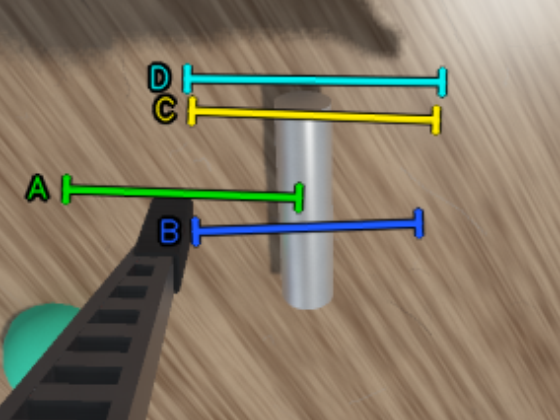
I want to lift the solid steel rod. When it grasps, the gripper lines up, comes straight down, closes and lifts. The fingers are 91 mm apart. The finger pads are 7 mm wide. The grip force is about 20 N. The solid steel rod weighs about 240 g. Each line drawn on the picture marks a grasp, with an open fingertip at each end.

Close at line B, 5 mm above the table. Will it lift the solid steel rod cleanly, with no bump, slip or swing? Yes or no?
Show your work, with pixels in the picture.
Open fingertips: [195, 231] and [418, 223]
Way in: clear.
The fingers overlap it by 17 mm from their tips.
Width at the pads: 20 mm
Once gripped, the pads press on it head-on.
Weight: about 240 g
Center of mass: [305, 202], 16 mm horizontally from the middle of where it's gripped
The pads can hold that.
Answer: Yes
